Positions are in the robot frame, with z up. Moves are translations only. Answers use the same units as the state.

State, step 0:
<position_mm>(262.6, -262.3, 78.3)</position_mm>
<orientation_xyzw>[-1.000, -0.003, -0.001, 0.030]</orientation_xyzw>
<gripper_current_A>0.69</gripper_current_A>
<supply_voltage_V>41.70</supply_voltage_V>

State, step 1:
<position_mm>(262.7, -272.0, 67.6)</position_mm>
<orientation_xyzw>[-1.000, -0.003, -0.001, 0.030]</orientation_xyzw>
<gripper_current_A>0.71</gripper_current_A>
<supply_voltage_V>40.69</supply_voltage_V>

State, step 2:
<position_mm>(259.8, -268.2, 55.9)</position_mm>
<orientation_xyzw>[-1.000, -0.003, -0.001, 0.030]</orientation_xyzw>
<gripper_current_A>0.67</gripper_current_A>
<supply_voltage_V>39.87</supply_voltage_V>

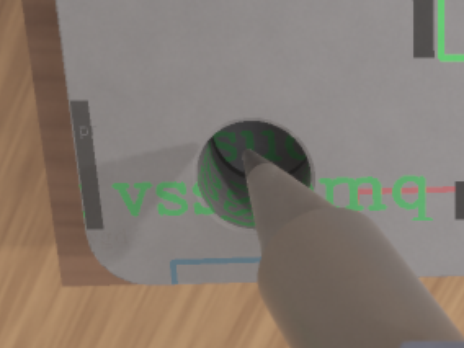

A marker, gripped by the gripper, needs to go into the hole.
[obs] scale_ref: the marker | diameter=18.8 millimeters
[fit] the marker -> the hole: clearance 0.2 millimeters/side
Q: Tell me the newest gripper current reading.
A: 0.67 A
